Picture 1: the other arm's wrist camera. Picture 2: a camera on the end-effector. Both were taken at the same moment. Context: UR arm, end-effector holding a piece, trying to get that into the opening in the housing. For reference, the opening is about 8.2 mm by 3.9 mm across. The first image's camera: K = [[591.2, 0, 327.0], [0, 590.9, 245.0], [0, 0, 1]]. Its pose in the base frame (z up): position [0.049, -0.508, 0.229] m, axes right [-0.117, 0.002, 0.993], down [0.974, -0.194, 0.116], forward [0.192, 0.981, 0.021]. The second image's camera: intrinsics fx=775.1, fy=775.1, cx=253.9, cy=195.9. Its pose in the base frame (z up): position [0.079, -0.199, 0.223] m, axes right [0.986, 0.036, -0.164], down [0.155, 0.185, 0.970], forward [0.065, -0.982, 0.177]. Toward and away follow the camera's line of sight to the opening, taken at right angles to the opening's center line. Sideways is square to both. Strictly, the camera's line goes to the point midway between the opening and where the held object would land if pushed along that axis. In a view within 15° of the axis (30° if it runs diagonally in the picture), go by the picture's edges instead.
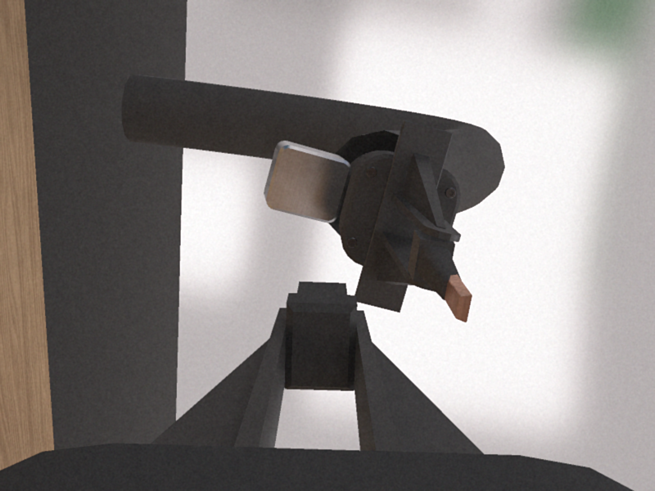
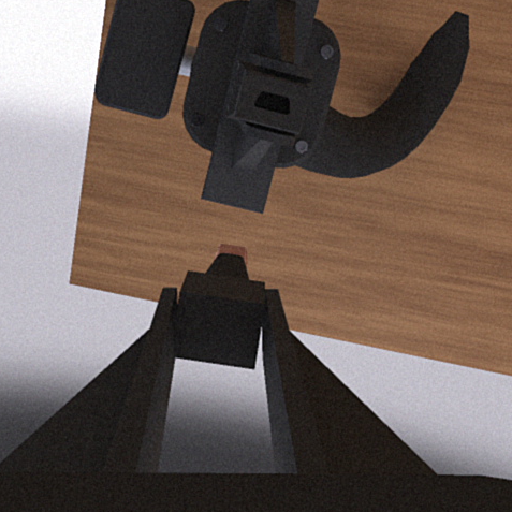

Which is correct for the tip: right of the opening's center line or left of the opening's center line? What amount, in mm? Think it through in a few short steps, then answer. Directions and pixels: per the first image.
Tip at (463, 308), opening at (321, 312)
Gap along the axis ≈ 4.1 mm
Pushed straight in, it lands at (467, 313)
Its miss has a component of 136.8 px right
Scale that way ≈ 4.23 px/mm
Offset = 136.8 / 4.23 = 32.3 mm
Answer: 32.3 mm right
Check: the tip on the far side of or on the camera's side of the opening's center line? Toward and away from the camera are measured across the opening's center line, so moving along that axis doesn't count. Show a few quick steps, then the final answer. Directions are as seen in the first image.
Tip at (463, 308), opening at (321, 312)
Gap along the axis ≈ 4.1 mm
Pushed straight in, it lands at (467, 313)
Its miss has a component of 49.2 px away from the camera
Scale that way ≈ 4.04 px/mm
Offset = 49.2 / 4.04 = 12.2 mm
Answer: far side
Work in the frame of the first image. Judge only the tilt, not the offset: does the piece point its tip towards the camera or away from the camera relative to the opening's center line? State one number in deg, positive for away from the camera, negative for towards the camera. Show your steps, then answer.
Tip at (463, 308)
50 mm back along its center line: (428, 254)
If it were straight, that would be at (429, 262)
The difference has a component of 7.7 px towards the camera
At about 2.97 px/mm, that's 7.7 / 2.97 = 2.6 mm
Its tail end leans asin(2.6 / 50) = 3° that way, so its tip points away from the camera
Answer: 3
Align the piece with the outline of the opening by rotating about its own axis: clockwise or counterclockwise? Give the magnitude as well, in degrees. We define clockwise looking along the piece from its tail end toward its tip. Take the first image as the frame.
6° clockwise
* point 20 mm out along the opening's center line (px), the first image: (322, 290)
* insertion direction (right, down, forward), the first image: [0.00, 0.19, -0.98]
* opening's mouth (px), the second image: (273, 102)
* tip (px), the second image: (232, 251)
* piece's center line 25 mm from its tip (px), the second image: (226, 282)
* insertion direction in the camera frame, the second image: [-0.04, -0.18, 0.98]
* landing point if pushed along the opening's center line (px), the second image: (231, 247)
